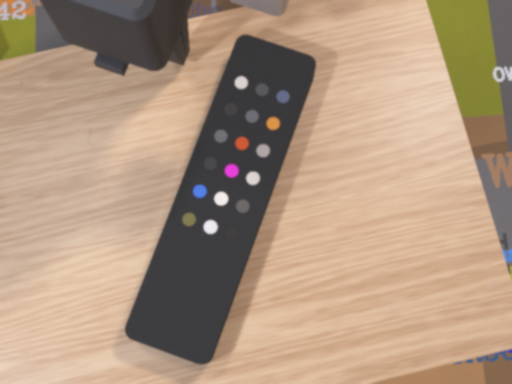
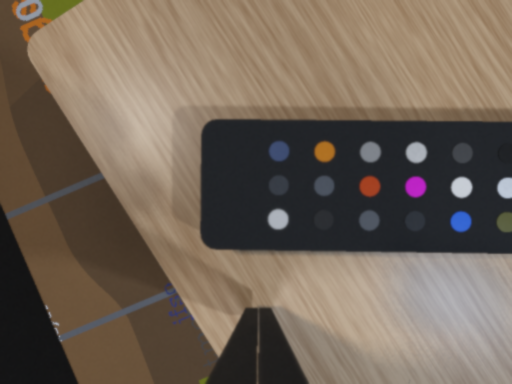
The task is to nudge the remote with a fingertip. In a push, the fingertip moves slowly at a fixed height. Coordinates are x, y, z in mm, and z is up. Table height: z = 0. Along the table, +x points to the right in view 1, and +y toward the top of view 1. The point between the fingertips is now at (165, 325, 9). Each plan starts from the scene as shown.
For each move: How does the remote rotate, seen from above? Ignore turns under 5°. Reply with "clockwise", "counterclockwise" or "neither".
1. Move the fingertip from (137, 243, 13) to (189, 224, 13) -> counterclockwise
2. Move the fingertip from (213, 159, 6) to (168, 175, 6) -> clockwise
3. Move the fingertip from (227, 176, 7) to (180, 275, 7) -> neither
